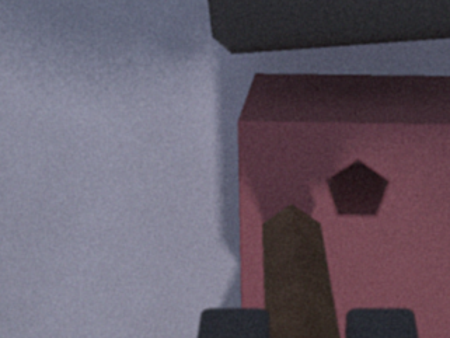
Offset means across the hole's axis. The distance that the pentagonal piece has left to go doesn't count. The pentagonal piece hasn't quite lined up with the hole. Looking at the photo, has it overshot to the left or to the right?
It has overshot to the left.
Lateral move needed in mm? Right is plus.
10.0 mm
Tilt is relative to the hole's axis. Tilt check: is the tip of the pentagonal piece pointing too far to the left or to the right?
left
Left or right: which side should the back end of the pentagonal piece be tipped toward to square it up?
Left
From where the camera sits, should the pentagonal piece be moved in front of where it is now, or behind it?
in front
